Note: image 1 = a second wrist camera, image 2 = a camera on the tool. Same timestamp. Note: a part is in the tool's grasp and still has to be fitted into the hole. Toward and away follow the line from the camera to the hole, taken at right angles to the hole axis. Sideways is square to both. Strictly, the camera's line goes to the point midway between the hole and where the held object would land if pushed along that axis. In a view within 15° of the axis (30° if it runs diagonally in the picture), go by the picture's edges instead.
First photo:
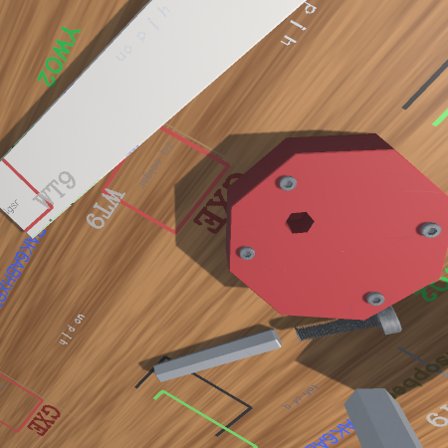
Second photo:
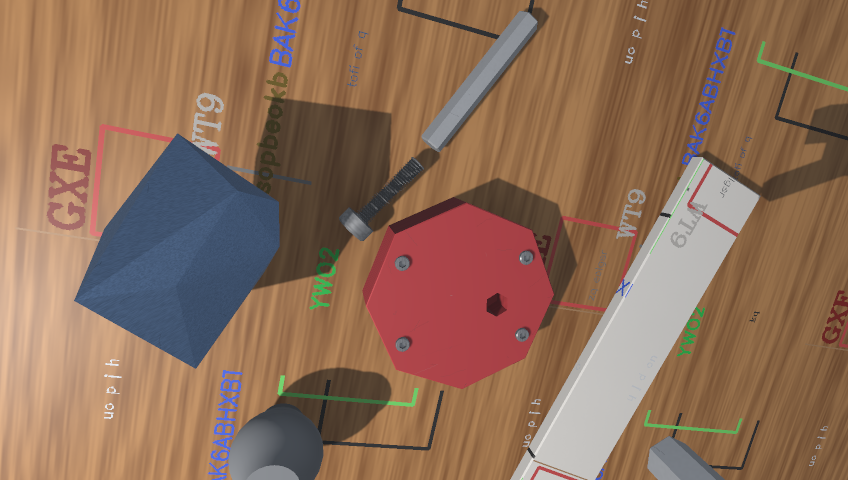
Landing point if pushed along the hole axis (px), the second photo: (507, 309)
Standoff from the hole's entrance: 78.4 mm
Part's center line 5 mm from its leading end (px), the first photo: (380, 424)
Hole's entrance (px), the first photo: (299, 222)
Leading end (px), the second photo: (664, 454)
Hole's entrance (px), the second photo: (497, 304)
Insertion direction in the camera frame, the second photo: [-0.20, -0.20, 0.96]
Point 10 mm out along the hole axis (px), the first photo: (305, 237)
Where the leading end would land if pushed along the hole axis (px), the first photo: (290, 213)
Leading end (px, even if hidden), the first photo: (369, 402)

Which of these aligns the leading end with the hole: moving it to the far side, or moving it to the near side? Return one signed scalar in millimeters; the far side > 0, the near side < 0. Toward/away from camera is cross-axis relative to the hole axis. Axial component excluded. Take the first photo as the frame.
4.1

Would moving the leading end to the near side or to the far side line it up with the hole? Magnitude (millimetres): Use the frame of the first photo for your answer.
Far side, 4.1 mm

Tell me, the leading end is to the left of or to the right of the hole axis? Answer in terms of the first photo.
Left

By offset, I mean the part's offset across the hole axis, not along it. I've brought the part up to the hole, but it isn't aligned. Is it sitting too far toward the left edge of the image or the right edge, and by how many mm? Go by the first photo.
The left edge, 1.4 mm
